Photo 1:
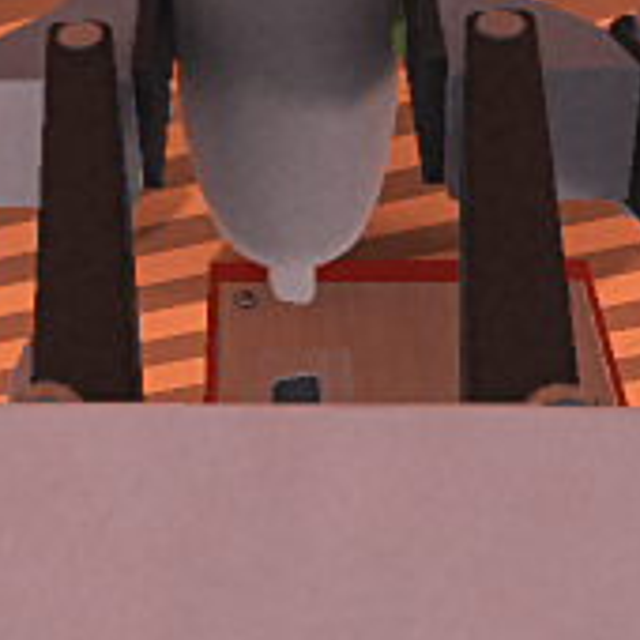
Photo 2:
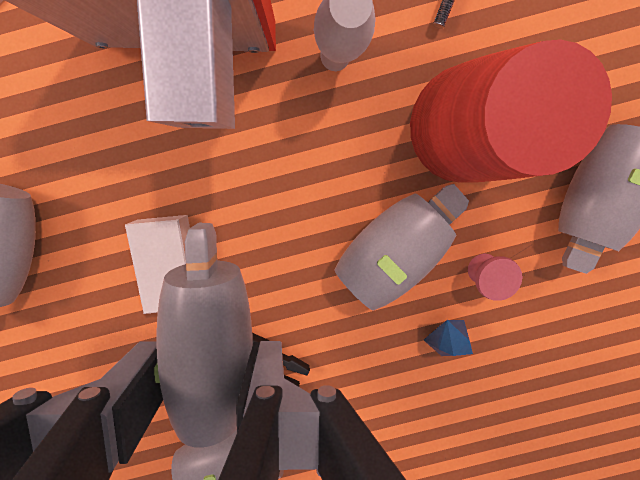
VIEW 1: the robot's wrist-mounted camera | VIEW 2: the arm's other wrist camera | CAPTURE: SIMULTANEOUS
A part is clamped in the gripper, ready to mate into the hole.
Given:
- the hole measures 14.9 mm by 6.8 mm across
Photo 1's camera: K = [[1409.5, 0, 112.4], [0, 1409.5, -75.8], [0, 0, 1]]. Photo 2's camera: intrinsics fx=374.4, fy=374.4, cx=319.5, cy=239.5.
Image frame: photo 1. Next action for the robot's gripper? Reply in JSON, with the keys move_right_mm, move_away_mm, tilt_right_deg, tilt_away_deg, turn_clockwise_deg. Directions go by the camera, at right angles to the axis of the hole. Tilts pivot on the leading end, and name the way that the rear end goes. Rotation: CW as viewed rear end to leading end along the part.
{"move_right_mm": 0.0, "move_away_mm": 0.1, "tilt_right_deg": 0, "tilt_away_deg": 0, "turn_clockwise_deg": 0}
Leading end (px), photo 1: (292,275)
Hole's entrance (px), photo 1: (297,413)
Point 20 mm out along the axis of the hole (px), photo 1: (293,315)
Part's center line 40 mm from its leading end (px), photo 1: (284,35)
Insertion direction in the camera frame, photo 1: [0.09, 0.86, 0.51]
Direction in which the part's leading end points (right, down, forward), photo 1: [0.09, 0.86, 0.51]
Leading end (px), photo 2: (201,226)
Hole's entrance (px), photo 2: (196,125)
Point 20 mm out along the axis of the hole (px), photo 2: (200,199)
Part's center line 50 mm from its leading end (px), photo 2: (208,381)
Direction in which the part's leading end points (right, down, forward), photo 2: [0.02, -0.97, -0.22]
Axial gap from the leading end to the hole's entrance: 27.7 mm
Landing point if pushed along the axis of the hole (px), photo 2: (195,125)
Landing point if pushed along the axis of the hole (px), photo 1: (297,413)
